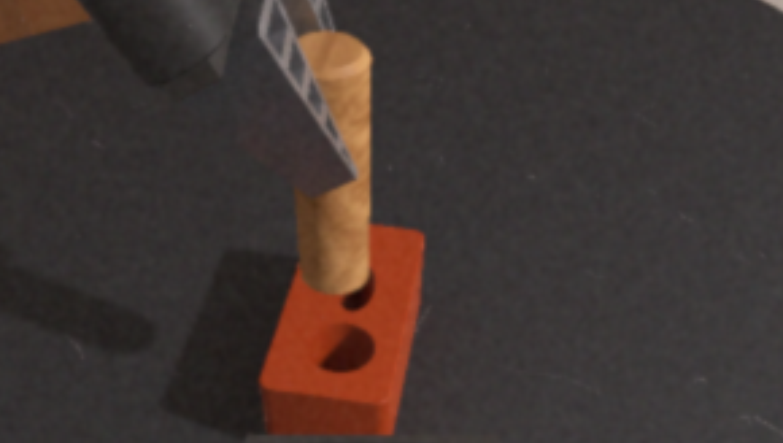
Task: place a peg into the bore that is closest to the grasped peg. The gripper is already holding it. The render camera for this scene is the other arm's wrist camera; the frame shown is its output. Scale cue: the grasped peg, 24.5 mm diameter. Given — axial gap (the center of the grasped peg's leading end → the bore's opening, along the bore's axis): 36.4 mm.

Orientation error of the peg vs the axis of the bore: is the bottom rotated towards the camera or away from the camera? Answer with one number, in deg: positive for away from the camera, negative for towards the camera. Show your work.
If it were straight, the peg would be seen about 50° from end-on
It's seen about 50° from end-on
Its top leans 50 - 50 = 0°
Answer: 0
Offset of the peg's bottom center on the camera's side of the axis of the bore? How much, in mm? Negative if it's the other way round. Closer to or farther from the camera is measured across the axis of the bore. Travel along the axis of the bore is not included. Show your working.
Bottom at [334, 275], bore at [340, 347]
Gap along the axis ≈ 36.4 mm
Pushed straight in, it lands at [337, 348]
Its miss has a component of 1.6 px towards the camera
Scale that way ≈ 1.8 px/mm
Offset = 1.6 / 1.8 = 0.9 mm
Answer: 0.9
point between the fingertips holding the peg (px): [337, 156]
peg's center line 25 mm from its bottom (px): [332, 217]
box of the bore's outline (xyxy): [305, 323, 375, 372]
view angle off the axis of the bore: 46°
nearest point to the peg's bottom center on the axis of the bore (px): [338, 274]
